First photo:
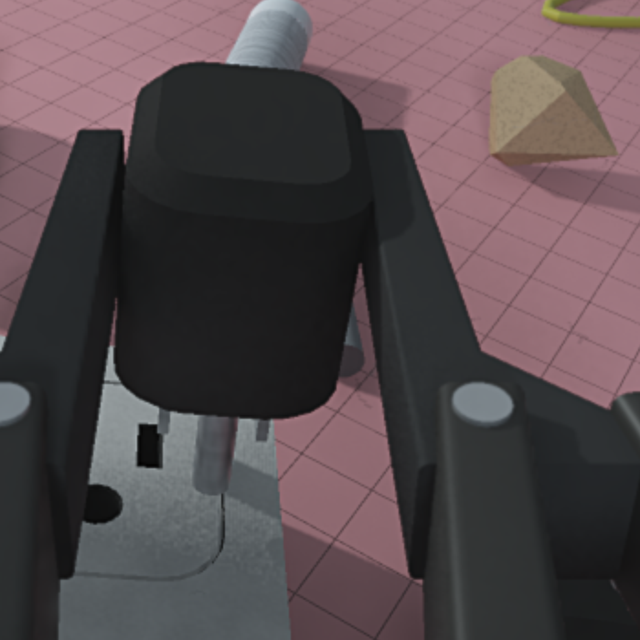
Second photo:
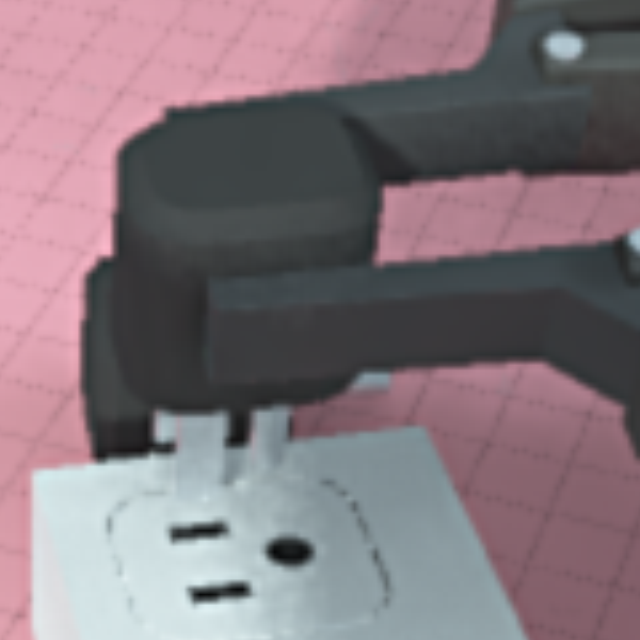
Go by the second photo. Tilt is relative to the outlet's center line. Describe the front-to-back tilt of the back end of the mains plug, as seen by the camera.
Leaning toward the camera
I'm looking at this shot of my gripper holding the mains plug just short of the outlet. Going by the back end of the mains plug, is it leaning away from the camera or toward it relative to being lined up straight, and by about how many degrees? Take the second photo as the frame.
Toward the camera, 2°
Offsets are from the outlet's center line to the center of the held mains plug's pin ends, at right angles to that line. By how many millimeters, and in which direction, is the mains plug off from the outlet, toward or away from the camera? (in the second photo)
13.2 mm away from the camera
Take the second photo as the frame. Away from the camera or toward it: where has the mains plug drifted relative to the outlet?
Away from it
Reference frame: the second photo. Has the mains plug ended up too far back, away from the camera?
Yes
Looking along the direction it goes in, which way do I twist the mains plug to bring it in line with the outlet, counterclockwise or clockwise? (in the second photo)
Twist it 2° counterclockwise.
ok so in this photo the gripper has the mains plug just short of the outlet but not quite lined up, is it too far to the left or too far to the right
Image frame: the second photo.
too far to the left
